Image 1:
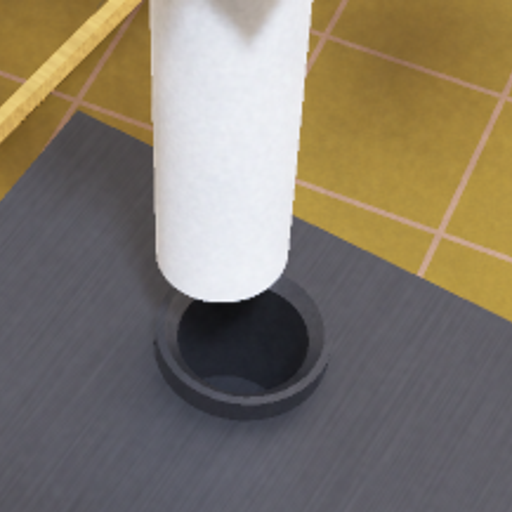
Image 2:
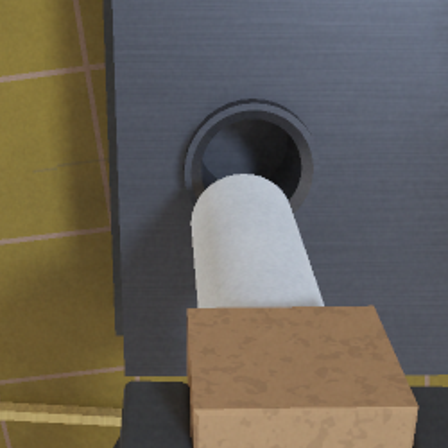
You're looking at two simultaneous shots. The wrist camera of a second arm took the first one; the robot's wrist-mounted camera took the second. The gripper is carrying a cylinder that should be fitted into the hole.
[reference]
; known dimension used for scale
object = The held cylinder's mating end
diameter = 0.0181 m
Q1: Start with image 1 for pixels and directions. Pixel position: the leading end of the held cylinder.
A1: (222, 249)
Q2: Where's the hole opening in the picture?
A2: (244, 329)
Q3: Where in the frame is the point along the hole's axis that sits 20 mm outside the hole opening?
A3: (261, 239)
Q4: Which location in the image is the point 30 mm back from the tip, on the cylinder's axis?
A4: (227, 85)
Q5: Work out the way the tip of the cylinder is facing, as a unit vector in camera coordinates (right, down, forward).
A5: [0.07, 0.47, 0.88]
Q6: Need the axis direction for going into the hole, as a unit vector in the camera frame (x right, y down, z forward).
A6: [0.00, 0.45, 0.90]
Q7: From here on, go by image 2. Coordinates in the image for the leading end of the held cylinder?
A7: (241, 223)
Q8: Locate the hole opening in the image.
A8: (252, 172)
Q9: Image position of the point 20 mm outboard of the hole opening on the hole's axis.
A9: (260, 202)
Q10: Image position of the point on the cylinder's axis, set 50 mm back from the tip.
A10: (270, 361)
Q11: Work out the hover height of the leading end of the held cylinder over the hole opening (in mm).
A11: 11.0 mm
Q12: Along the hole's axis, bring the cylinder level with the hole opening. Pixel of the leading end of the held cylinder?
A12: (238, 205)
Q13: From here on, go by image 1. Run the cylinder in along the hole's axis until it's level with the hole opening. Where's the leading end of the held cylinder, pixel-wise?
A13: (214, 298)
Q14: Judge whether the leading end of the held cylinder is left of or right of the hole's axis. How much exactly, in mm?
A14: Left, 4.9 mm
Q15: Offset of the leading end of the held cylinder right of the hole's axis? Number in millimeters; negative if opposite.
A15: -4.9
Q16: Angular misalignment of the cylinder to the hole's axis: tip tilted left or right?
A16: Right
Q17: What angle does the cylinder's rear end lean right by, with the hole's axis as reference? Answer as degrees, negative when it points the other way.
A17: -4
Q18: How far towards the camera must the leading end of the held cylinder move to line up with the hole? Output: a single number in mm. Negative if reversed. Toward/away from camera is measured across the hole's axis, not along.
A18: +4.7
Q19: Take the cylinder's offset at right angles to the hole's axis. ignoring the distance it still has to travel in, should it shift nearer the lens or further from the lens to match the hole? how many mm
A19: nearer the lens, 4.7 mm
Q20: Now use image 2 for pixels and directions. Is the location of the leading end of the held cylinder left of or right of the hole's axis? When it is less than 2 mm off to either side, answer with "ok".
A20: Left
